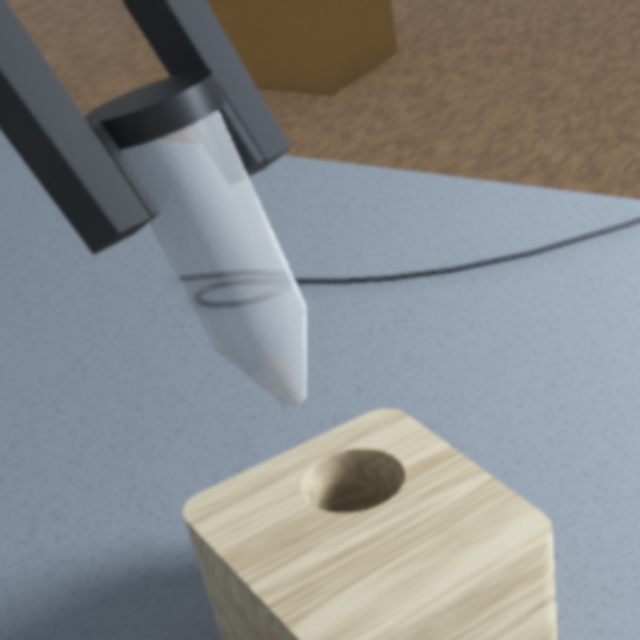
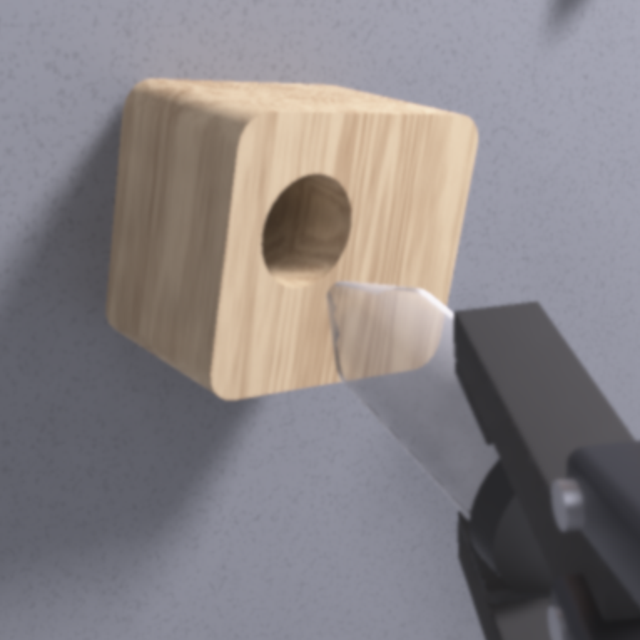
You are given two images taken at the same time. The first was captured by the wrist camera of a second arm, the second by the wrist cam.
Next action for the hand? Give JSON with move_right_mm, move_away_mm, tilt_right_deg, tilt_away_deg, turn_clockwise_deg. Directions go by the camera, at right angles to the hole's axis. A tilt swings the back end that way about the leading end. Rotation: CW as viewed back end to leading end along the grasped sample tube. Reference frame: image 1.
{"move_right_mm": 9.5, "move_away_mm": -5.4, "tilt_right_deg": 12, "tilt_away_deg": -8, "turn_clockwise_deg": 0}
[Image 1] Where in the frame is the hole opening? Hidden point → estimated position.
(353, 479)
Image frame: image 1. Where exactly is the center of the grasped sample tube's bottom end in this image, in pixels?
(294, 400)
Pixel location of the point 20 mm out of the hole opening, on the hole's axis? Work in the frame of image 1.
(340, 410)
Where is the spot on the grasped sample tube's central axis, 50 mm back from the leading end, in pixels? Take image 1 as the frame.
(195, 193)
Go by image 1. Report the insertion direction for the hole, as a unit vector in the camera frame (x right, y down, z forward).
[0.03, 0.79, 0.61]
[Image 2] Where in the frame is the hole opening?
(307, 231)
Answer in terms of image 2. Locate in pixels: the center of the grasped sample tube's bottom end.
(338, 294)
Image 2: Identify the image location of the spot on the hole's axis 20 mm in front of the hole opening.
(373, 257)
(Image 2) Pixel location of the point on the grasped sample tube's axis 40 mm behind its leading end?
(453, 403)
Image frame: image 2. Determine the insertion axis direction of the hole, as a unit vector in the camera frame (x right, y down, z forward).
[-0.55, -0.32, 0.77]
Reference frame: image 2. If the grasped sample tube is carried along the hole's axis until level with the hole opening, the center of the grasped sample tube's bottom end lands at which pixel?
(270, 263)
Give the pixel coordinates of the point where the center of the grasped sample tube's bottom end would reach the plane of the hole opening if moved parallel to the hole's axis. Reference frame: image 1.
(310, 473)
